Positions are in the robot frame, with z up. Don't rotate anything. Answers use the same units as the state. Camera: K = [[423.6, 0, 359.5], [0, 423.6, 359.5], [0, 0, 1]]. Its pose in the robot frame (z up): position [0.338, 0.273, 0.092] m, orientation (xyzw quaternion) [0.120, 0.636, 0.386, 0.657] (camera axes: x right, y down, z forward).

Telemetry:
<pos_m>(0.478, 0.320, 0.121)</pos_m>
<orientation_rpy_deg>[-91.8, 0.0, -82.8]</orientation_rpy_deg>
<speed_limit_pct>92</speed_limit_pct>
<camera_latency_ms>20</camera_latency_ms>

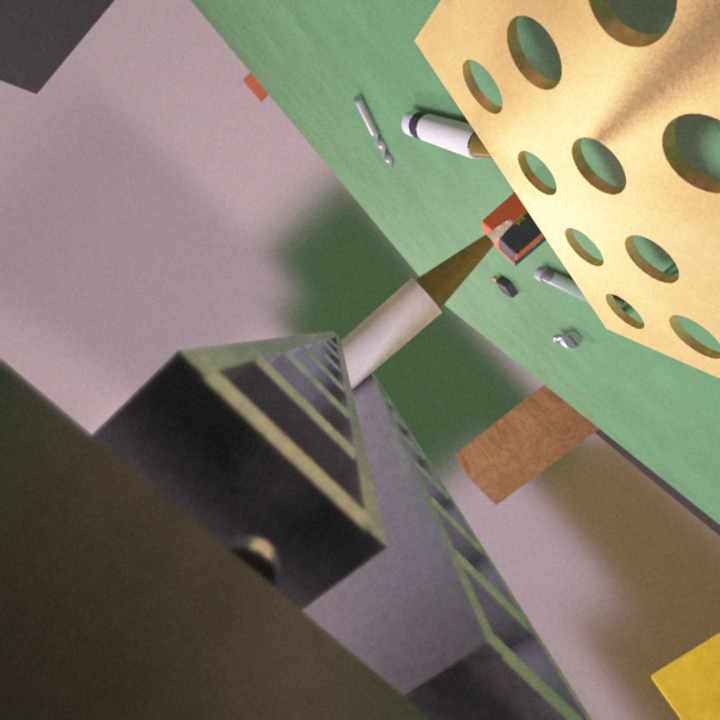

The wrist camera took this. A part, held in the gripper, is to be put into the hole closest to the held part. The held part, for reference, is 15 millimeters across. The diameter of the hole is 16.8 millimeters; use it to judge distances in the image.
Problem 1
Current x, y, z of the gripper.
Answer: (0.478, 0.320, 0.121)
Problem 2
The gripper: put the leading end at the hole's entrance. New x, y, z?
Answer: (0.478, 0.314, 0.107)
